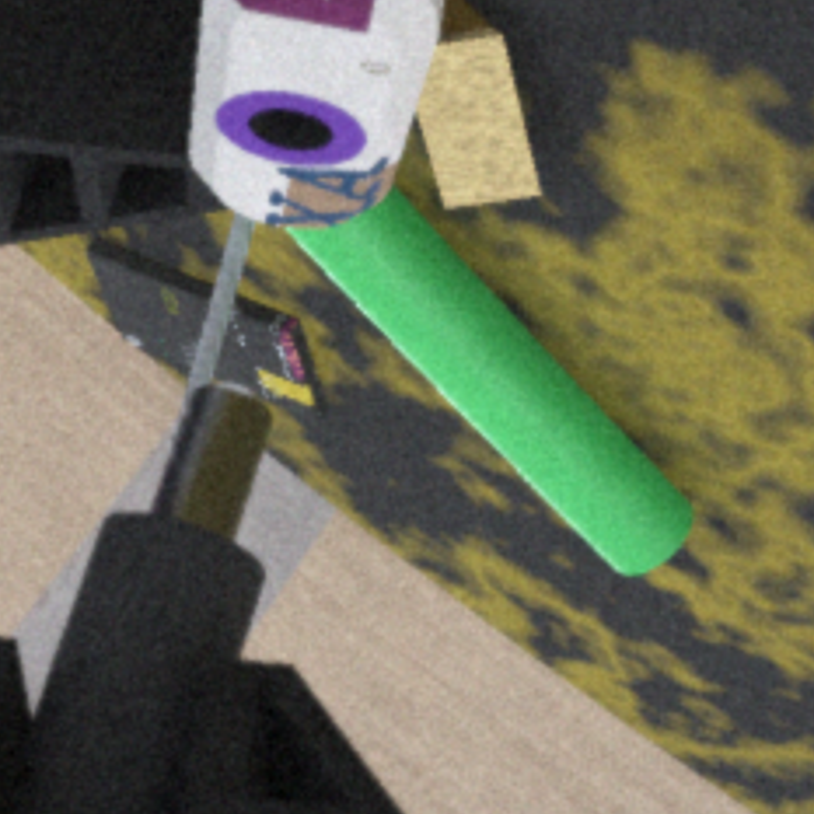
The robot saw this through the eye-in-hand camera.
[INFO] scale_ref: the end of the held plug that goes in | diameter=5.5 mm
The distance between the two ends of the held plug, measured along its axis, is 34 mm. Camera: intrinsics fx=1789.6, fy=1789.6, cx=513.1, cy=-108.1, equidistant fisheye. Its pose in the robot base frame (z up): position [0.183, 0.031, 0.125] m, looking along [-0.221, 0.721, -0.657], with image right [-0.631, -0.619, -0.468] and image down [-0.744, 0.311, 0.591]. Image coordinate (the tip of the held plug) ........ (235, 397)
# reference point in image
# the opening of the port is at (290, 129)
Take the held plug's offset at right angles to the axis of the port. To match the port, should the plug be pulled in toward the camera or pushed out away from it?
Pushed out
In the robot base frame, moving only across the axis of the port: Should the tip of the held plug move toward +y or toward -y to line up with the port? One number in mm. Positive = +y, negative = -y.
3.0
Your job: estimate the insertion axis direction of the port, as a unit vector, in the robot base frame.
[0.41, 0.12, -0.91]
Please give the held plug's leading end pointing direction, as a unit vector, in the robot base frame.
[0.24, 0.14, -0.96]
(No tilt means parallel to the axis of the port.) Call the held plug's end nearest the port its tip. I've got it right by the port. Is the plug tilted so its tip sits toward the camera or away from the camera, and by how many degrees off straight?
Tip away from the camera, 6°
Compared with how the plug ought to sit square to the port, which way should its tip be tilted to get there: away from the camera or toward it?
Toward it
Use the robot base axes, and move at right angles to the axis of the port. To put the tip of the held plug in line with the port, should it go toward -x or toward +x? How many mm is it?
2.2 mm -x
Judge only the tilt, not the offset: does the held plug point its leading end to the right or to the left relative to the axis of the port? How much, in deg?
8 deg right
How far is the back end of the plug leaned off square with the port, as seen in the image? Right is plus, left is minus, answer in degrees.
-8°
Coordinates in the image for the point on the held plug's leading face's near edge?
(237, 384)
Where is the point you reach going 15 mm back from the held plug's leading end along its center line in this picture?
(163, 609)
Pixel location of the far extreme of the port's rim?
(287, 149)
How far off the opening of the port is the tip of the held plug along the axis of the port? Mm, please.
21.7 mm
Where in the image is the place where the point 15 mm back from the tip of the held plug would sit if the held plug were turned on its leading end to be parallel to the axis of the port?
(197, 624)
